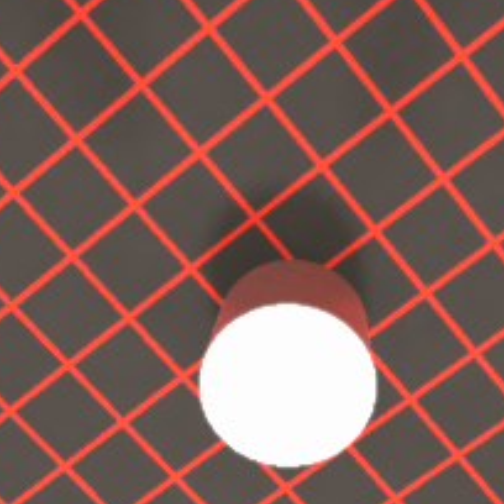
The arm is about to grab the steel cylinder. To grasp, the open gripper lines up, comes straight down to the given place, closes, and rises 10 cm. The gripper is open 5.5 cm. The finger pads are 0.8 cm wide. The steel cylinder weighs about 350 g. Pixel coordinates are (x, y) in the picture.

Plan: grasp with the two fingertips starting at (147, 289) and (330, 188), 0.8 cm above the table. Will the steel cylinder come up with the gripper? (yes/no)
no
